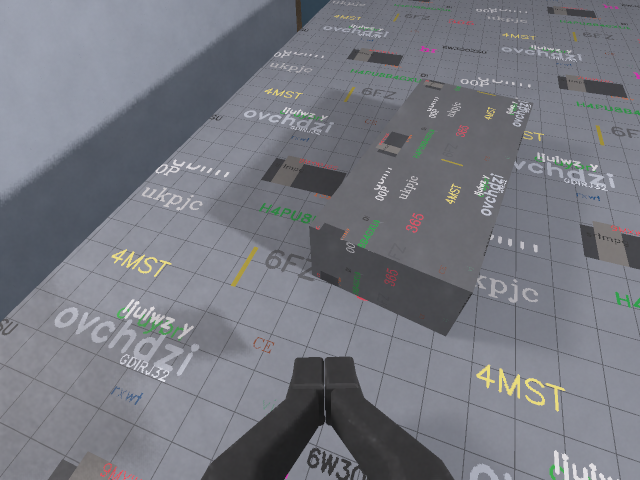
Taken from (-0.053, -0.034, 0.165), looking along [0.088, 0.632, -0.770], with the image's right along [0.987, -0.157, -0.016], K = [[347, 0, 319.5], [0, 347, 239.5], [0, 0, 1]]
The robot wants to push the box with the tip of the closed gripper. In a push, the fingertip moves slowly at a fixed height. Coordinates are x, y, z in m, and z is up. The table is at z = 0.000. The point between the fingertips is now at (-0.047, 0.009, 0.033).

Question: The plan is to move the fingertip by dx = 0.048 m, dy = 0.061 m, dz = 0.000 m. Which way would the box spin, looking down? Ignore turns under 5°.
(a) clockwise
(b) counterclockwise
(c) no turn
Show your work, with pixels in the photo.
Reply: The push goes from (324, 375) to (398, 236).
In the photo, it goes mostly up.
The center of mass is at (432, 181). Projected to the push's height, it's at (436, 166).
The push's line passes through the center of mass.
Pushing up, through the center of mass, slides it with almost no turn.
Answer: c

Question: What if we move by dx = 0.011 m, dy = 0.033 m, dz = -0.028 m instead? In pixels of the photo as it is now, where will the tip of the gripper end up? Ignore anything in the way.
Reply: (335, 323)

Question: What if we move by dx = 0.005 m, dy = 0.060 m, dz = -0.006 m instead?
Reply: (314, 255)

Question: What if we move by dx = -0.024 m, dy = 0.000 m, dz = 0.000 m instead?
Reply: (260, 386)

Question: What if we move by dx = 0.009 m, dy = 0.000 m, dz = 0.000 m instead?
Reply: (348, 371)

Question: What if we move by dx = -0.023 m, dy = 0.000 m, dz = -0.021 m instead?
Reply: (269, 402)

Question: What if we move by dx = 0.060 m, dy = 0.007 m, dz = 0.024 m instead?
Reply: (492, 302)

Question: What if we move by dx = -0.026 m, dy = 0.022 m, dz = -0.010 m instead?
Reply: (255, 342)

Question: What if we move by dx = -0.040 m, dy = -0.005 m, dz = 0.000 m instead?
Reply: (215, 409)
